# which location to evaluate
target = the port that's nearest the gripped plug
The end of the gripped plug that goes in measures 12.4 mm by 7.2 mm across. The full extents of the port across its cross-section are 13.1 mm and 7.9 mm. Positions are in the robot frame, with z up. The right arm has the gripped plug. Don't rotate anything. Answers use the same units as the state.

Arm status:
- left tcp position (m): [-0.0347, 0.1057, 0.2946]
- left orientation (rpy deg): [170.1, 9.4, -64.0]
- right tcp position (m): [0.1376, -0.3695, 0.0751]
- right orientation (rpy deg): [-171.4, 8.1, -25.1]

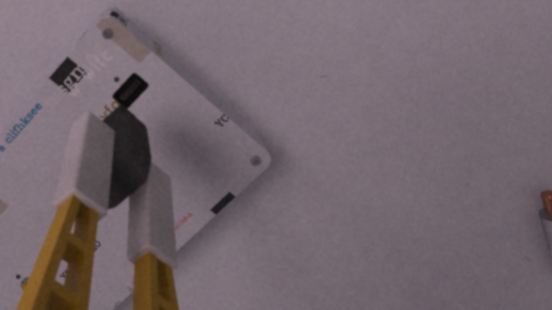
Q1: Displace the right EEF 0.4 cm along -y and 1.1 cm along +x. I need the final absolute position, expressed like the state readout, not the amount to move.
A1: [0.1486, -0.3735, 0.0751]
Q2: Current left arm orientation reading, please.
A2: [170.1, 9.4, -64.0]
